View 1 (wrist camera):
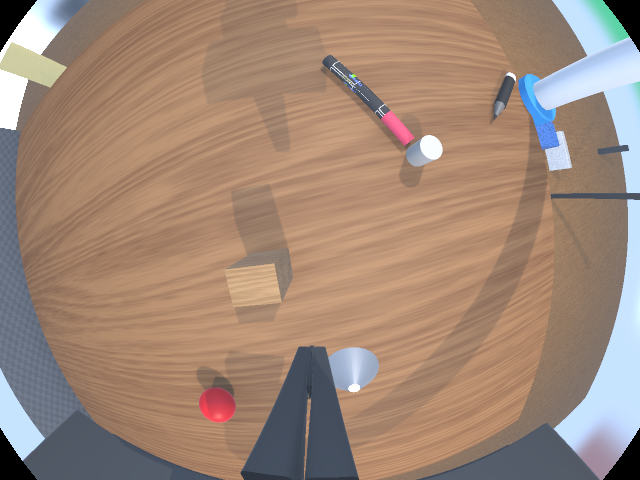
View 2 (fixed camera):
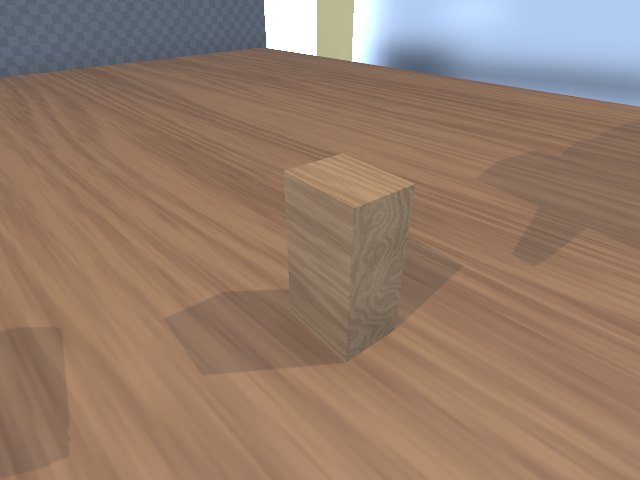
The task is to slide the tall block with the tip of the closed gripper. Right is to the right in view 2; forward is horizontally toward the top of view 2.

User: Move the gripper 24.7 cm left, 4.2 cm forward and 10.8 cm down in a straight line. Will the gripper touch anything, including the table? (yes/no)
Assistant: yes
